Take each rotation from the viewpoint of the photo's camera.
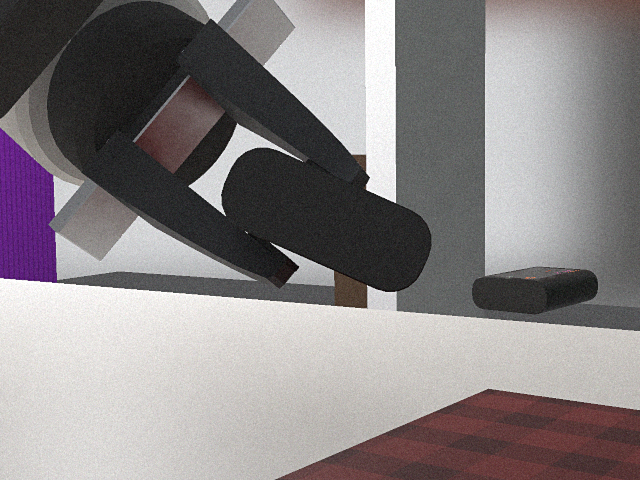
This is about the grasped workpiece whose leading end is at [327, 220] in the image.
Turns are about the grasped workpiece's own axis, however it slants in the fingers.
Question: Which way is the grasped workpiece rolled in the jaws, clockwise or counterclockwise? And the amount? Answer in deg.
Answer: Counterclockwise, 15.5 degrees
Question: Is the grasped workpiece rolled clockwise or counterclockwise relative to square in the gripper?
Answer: Counterclockwise
